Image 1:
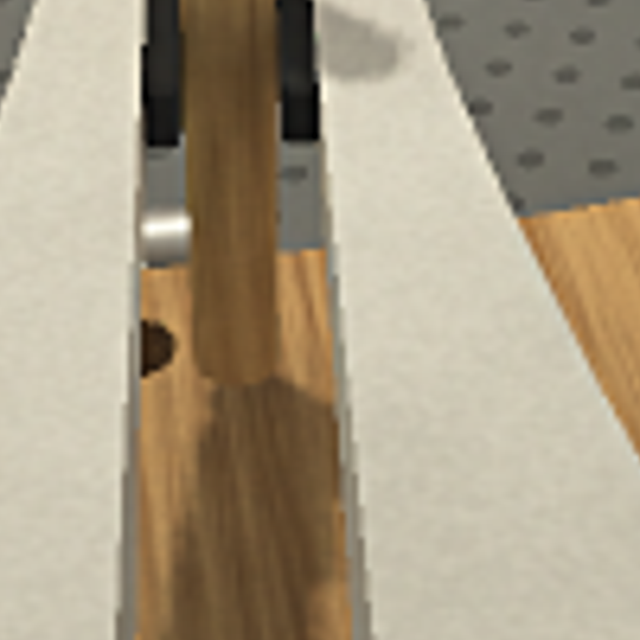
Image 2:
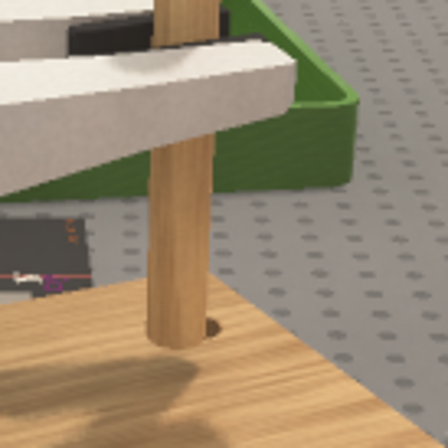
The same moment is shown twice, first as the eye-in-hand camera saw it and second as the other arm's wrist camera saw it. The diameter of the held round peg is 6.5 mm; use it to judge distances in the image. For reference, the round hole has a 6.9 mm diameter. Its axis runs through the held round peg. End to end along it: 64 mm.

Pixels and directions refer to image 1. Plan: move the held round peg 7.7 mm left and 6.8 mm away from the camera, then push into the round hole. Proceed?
No. Swing the held round peg's tail end 4° left and 3° away from the camera, pivoting on its leading end. Then make that move, and push it straight in.
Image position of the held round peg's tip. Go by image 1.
[236, 356]
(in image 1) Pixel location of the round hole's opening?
[132, 347]
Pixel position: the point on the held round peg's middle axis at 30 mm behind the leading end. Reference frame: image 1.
[229, 50]
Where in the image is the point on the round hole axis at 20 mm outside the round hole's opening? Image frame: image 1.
[100, 153]
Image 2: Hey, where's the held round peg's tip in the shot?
[175, 334]
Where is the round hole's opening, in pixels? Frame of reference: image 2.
[191, 326]
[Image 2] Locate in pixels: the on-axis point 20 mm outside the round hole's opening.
[199, 162]
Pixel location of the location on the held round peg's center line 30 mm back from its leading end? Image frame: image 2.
[184, 76]
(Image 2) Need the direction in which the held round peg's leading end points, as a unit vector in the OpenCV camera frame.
[0.00, 0.87, 0.49]
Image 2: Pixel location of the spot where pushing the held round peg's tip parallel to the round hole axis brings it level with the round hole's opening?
[174, 365]
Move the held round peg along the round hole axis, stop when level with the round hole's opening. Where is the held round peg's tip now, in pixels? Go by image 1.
[241, 391]
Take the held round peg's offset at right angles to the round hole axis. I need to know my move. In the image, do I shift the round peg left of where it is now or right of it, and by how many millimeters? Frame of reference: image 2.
Right of it, 1.7 mm
